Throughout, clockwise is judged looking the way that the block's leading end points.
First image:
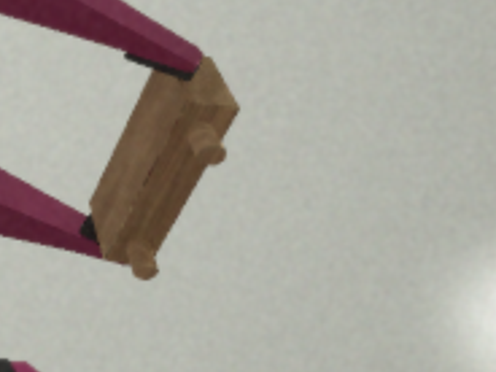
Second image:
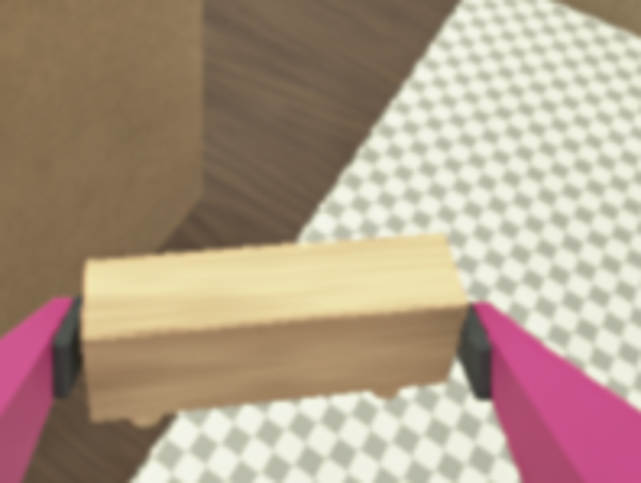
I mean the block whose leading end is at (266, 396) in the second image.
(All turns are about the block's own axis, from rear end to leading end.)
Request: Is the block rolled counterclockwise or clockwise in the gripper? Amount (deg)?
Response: counterclockwise, 8°
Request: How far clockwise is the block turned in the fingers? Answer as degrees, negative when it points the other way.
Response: -8
